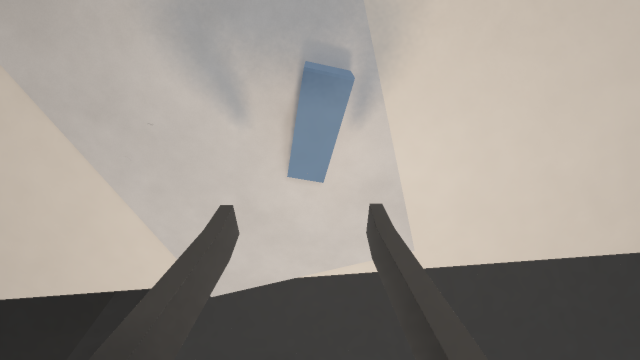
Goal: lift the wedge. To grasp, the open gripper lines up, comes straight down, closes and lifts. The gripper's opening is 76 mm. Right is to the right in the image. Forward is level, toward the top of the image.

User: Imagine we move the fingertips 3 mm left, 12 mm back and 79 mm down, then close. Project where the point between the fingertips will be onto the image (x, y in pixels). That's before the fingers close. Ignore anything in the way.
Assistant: [303, 169]

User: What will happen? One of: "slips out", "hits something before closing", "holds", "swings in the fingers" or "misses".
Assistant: slips out

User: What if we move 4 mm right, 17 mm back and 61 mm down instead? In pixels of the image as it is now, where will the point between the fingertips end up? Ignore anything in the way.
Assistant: [311, 185]

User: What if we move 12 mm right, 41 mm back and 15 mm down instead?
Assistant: [321, 249]

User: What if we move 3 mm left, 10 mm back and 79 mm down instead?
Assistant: [303, 167]

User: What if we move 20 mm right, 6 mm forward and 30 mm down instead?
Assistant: [334, 182]

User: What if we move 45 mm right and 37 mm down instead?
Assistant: [368, 184]

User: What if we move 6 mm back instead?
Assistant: [302, 227]

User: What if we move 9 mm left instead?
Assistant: [287, 219]
